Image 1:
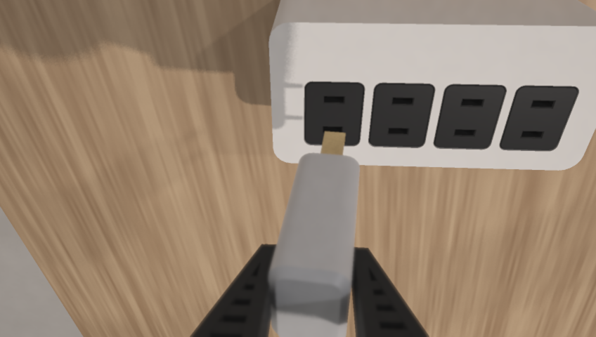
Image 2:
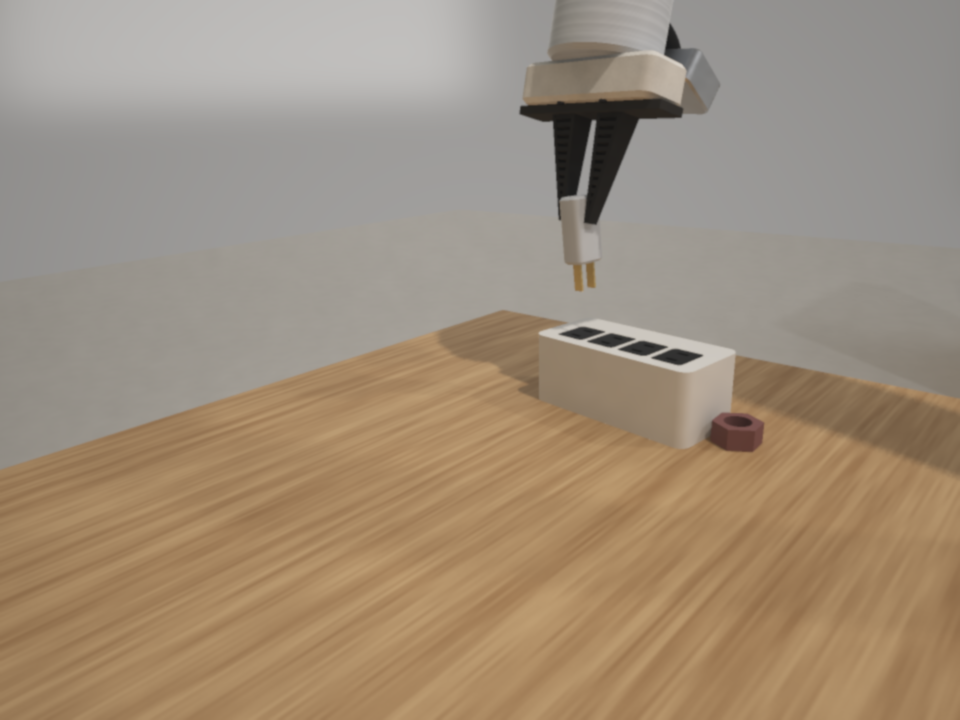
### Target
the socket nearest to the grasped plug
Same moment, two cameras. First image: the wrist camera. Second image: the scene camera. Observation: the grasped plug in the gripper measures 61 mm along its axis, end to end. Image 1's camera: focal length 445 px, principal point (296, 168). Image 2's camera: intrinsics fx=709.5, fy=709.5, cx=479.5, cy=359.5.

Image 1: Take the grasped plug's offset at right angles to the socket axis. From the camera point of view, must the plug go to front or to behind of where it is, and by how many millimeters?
To behind, 3.4 mm
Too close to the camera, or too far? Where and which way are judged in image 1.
Too close.
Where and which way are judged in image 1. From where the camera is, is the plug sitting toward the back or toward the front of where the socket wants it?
front
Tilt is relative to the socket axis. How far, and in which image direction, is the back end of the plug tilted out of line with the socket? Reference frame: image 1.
6° to the left
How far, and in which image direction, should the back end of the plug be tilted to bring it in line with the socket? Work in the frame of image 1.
6° to the right
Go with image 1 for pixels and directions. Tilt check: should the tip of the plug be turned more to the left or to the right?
left
